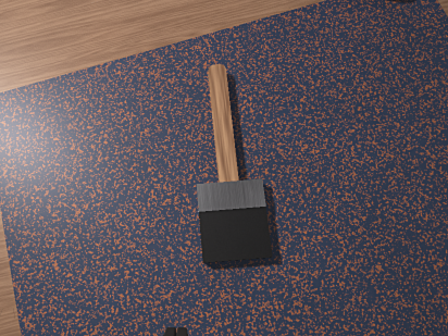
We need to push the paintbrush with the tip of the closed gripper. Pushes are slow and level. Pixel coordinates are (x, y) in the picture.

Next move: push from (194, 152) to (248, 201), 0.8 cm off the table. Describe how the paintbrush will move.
It slides along with almost no turn.
